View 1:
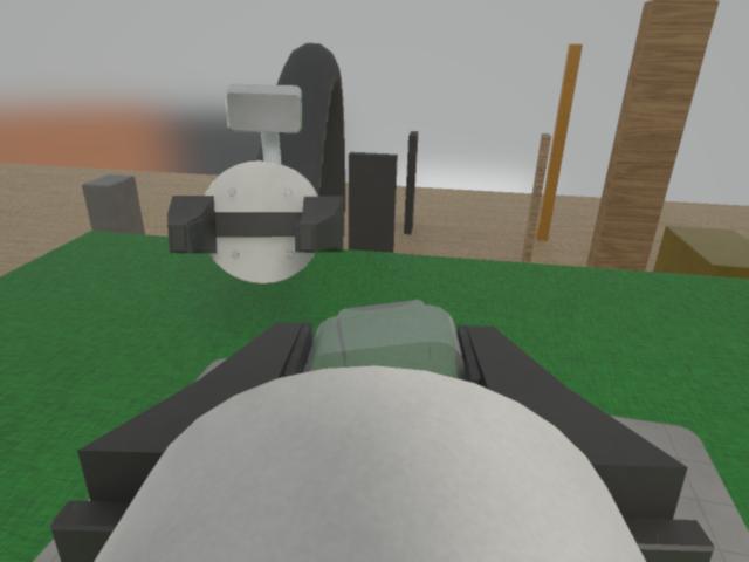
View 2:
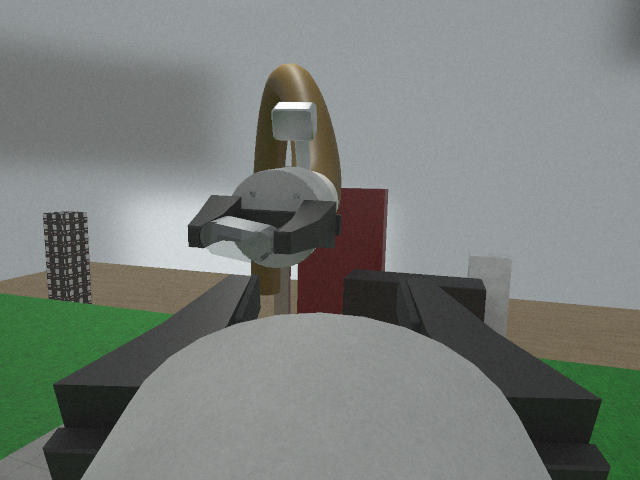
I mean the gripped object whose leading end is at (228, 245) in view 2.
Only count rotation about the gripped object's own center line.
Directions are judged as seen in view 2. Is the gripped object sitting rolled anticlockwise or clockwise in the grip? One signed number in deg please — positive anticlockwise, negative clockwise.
-8.8

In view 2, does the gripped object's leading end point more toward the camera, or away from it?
toward

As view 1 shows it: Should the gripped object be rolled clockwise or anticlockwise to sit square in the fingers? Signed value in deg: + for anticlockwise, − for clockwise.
-8.8

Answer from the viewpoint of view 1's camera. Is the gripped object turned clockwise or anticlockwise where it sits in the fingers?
anticlockwise
